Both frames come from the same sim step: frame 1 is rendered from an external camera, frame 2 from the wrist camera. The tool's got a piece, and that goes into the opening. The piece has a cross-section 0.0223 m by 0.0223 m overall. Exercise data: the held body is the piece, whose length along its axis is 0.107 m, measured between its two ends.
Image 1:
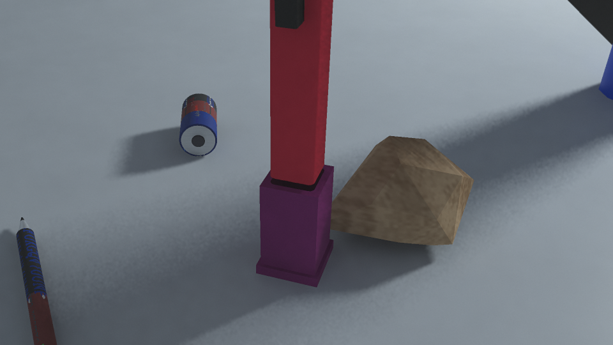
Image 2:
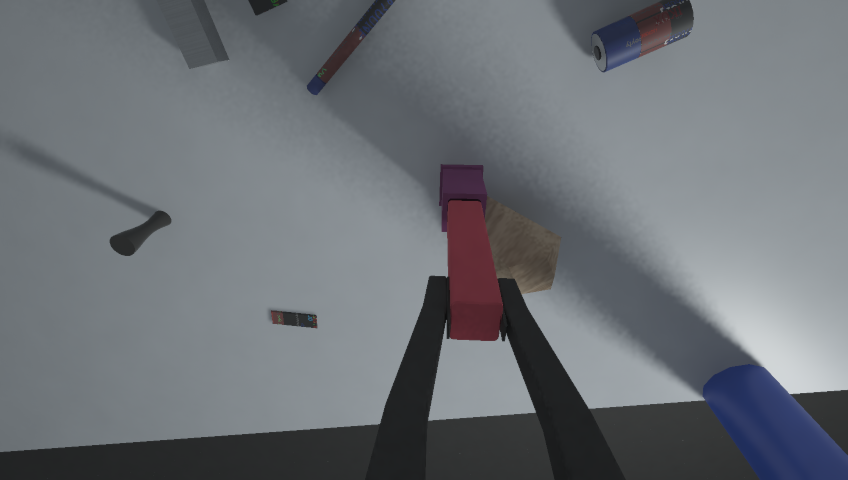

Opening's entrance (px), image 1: (297, 175)
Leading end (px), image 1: (297, 170)
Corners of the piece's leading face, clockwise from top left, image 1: (284, 157), (323, 164), (312, 185), (270, 177)
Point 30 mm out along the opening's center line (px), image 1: (299, 122)
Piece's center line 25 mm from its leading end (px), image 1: (298, 126)
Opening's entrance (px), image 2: (463, 213)
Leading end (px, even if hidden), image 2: (463, 215)
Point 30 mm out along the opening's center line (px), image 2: (465, 234)
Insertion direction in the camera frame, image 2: [0.05, -0.50, 0.86]
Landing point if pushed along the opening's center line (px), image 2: (463, 213)
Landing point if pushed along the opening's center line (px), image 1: (297, 175)
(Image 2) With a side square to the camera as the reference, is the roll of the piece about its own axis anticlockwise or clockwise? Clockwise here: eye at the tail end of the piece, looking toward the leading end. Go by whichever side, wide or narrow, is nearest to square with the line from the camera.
Clockwise
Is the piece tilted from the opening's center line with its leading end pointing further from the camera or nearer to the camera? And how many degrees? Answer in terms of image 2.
0°
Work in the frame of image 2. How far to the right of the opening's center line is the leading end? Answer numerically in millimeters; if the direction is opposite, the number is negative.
0.0
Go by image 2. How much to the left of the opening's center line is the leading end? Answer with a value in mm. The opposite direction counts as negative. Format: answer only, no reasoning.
0.0
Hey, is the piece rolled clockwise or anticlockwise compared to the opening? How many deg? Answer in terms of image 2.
0°
